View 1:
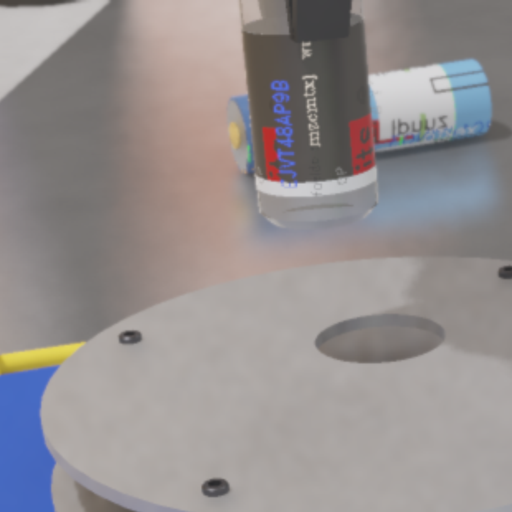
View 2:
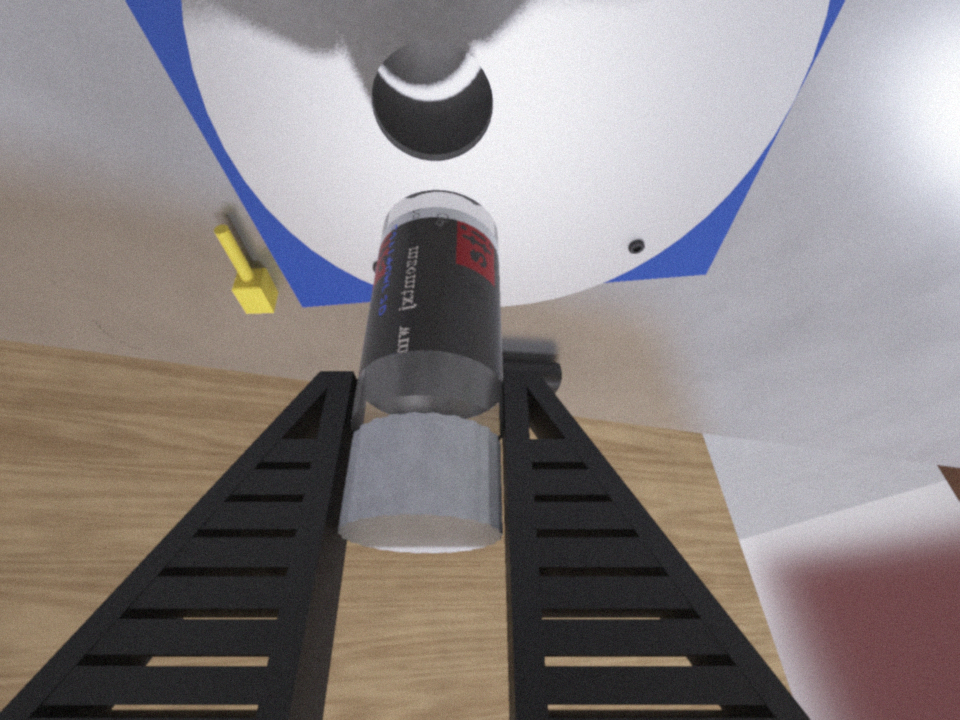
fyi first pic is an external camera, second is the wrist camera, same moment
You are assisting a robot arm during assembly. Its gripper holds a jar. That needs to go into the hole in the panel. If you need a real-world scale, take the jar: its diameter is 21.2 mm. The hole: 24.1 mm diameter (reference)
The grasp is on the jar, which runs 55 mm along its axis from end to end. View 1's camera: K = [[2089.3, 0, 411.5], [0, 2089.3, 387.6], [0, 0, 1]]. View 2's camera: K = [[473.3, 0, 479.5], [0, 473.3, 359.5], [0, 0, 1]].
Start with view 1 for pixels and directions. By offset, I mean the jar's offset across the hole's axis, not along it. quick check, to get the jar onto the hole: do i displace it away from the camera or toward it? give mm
away from the camera, 2.5 mm
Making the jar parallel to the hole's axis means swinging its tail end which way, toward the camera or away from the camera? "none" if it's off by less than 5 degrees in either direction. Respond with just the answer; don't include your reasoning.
none
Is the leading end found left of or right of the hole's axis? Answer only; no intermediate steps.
left
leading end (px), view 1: [319, 216]
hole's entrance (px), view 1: [380, 338]
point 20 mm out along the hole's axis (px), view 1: [372, 234]
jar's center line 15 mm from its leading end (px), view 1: [312, 133]
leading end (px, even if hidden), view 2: [441, 230]
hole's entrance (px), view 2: [433, 107]
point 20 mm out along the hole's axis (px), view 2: [434, 169]
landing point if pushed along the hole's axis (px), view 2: [439, 150]
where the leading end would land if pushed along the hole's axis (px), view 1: [330, 346]
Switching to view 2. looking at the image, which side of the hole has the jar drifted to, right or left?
right
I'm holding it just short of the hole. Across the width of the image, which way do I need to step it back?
To the left.
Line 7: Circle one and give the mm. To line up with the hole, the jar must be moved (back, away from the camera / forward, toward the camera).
Forward, toward the camera, 9.4 mm
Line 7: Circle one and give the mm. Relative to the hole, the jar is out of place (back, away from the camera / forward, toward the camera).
Back, away from the camera, 9.4 mm
